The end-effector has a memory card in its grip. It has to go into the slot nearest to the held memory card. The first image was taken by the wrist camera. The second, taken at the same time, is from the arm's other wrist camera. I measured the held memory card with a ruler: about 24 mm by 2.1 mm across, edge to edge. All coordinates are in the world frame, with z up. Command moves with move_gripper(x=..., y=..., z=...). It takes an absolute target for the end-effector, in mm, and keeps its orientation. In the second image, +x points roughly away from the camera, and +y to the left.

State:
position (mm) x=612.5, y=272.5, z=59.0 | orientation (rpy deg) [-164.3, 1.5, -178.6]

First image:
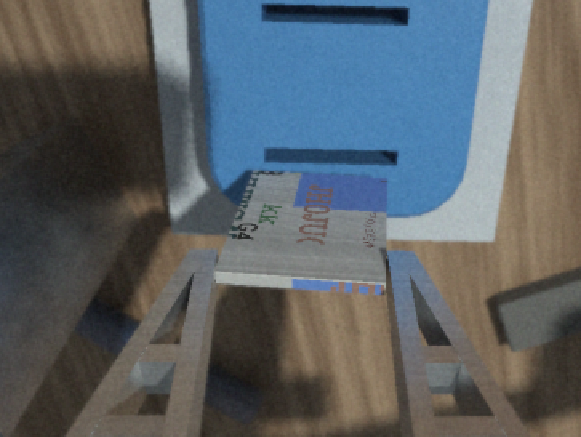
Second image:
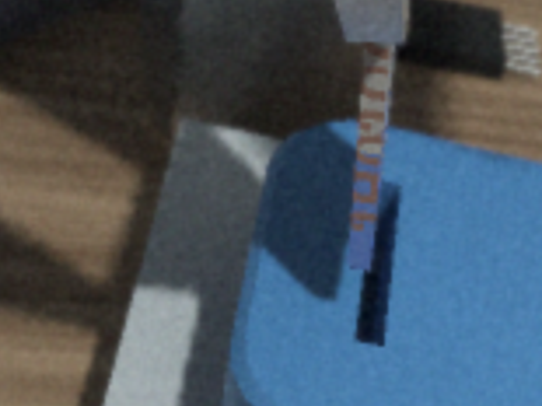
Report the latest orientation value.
[-164.3, 1.5, -178.6]

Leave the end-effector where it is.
move_gripper(x=612.5, y=272.5, z=59.0)
